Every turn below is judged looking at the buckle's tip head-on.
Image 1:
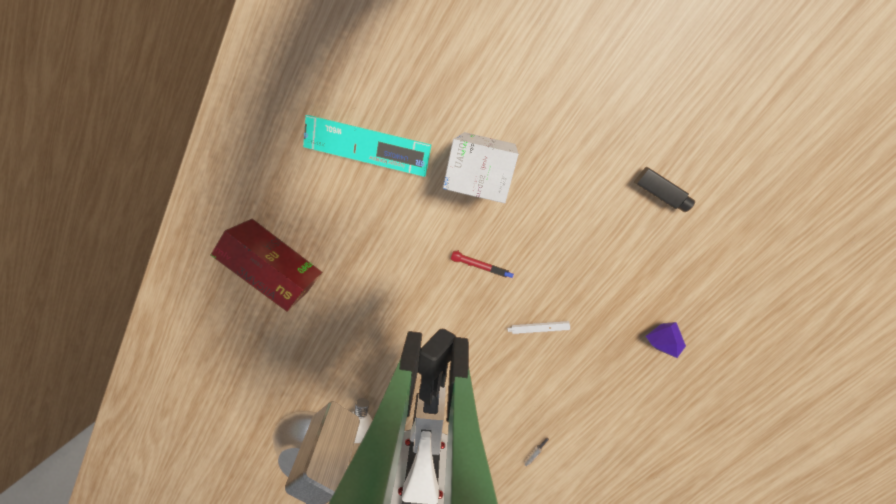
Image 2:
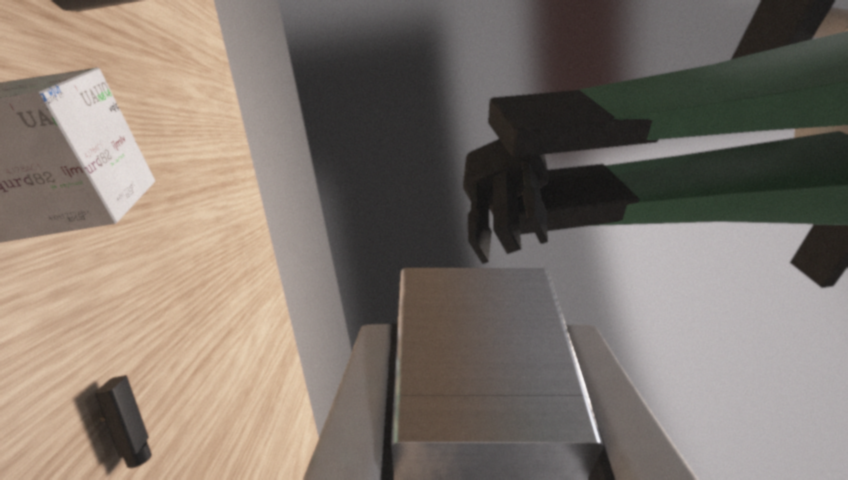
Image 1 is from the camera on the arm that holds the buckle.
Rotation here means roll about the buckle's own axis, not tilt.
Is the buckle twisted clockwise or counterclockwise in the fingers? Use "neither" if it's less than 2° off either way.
Counterclockwise

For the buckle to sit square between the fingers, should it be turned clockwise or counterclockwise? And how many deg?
Clockwise, 29°

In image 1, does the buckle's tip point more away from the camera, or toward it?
Away
